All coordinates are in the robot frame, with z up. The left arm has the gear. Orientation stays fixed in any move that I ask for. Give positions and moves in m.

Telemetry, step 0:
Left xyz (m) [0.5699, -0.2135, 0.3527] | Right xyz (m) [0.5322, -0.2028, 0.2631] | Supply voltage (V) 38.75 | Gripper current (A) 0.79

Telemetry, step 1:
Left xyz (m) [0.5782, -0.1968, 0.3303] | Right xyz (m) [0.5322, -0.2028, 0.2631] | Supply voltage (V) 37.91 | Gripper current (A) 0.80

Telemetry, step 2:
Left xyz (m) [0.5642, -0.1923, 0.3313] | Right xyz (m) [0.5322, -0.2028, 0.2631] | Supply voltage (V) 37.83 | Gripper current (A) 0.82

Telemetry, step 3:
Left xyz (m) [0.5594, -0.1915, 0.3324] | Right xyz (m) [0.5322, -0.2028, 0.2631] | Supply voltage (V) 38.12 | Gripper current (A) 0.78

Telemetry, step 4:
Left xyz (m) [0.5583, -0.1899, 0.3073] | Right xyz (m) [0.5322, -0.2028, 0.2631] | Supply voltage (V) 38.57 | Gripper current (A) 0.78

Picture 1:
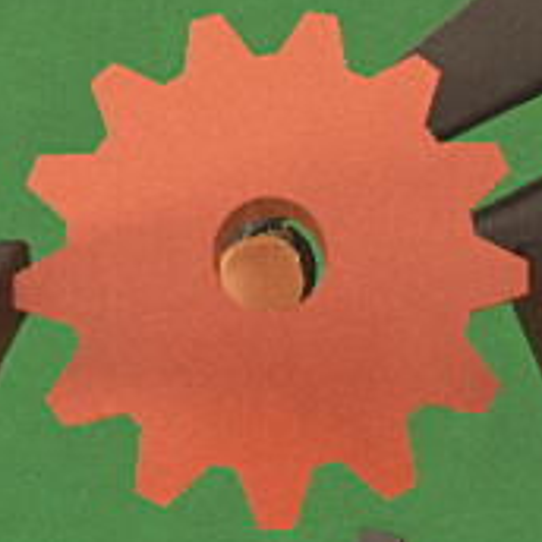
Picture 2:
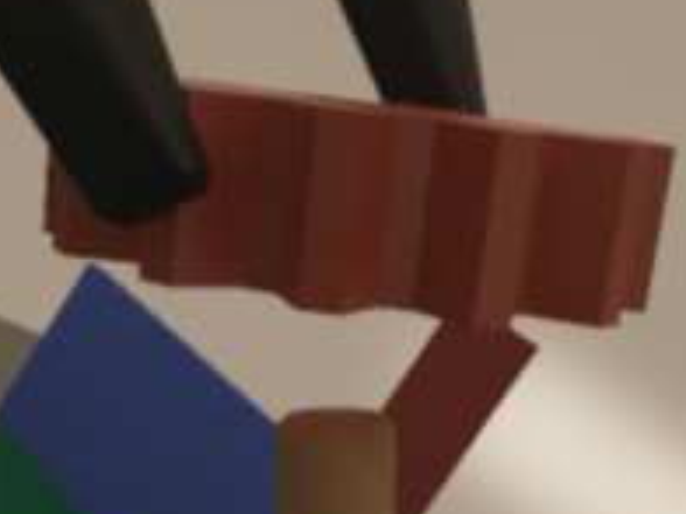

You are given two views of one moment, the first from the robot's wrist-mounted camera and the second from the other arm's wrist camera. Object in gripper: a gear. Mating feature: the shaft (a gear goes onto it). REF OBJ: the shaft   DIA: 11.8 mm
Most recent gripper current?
0.78 A
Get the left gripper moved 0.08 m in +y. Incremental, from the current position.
[0.0000, 0.0800, 0.0000]
